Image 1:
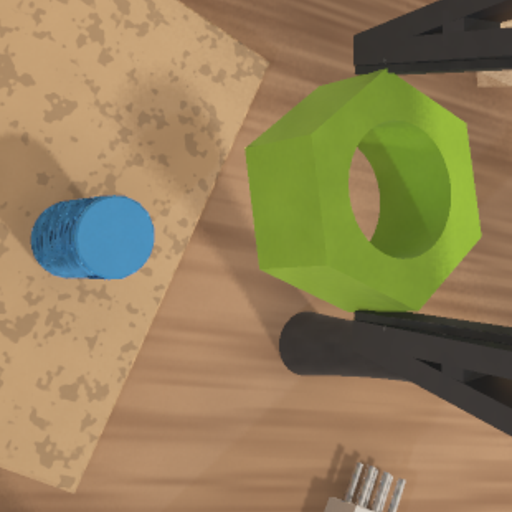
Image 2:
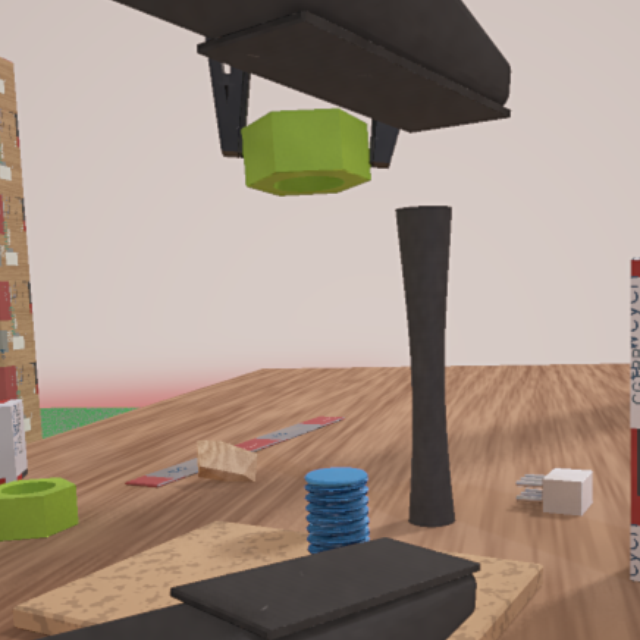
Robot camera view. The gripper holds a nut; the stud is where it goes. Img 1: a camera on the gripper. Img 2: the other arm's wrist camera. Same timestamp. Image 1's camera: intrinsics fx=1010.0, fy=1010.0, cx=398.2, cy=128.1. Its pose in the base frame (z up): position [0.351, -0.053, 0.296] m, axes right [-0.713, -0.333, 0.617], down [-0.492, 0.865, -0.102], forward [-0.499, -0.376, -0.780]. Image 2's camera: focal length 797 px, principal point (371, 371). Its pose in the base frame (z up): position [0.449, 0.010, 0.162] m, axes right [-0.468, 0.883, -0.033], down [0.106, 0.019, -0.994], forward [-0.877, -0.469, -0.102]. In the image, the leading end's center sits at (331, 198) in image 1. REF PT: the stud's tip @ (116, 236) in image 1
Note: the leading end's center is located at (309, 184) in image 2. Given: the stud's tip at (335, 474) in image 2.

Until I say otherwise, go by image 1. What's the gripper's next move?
Swing the nut's back end 5° closer to the camera, pivoting on its leading end. Shift the nut 3.7 mm down in the image and 0.6 mm closer to the camera. Then push it straight on.
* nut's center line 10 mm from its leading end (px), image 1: (382, 191)
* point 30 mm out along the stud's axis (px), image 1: (191, 233)
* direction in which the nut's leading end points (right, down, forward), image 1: [-0.67, 0.14, 0.73]
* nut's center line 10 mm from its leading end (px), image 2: (305, 141)
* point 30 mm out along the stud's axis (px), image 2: (331, 351)
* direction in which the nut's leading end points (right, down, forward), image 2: [0.07, 1.00, 0.02]
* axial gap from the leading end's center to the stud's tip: 69.5 mm
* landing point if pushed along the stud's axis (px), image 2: (320, 474)
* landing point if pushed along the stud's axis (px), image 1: (118, 216)
